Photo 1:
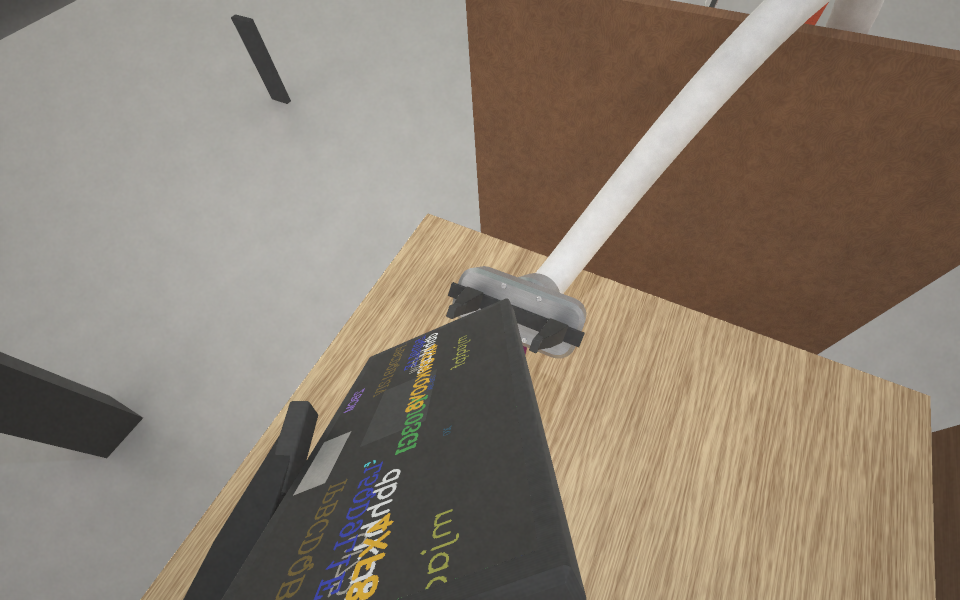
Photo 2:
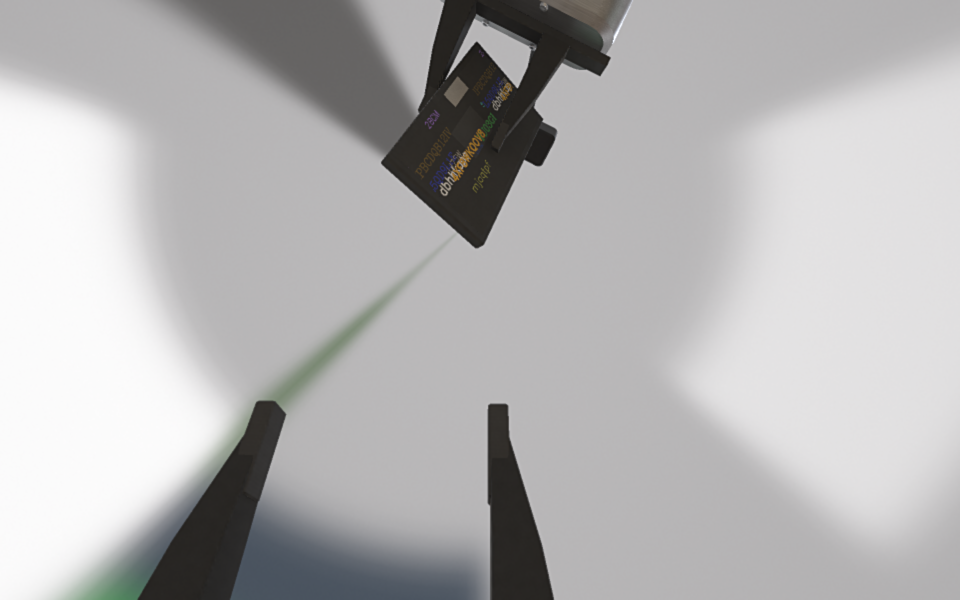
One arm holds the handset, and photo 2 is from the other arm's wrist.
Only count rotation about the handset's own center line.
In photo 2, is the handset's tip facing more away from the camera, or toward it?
toward
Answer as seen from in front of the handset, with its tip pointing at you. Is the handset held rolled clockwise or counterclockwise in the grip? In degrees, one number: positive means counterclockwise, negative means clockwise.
-25
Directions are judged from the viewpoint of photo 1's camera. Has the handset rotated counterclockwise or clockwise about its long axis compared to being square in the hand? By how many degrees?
25° counterclockwise
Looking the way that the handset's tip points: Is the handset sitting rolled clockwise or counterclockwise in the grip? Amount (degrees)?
25° counterclockwise
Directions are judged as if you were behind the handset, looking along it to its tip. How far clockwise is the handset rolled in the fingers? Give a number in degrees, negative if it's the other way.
-25
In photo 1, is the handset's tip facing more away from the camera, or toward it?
away
